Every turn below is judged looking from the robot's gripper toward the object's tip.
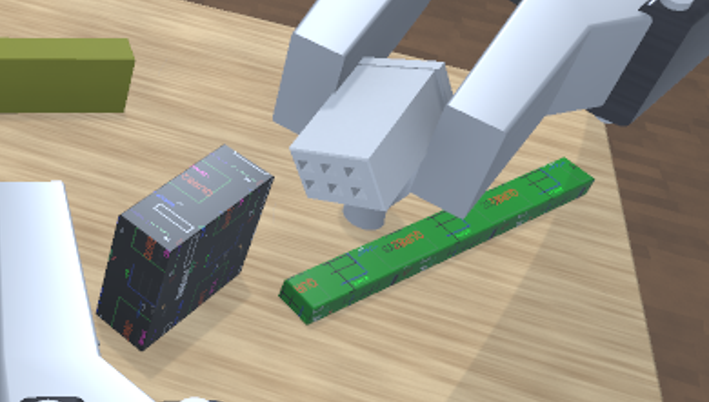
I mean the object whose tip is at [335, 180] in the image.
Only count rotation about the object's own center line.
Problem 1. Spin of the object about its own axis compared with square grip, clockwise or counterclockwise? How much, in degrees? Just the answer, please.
28 degrees clockwise

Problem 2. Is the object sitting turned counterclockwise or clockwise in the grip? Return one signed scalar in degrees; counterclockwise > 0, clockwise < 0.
-28

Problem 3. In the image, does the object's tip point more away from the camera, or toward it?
toward
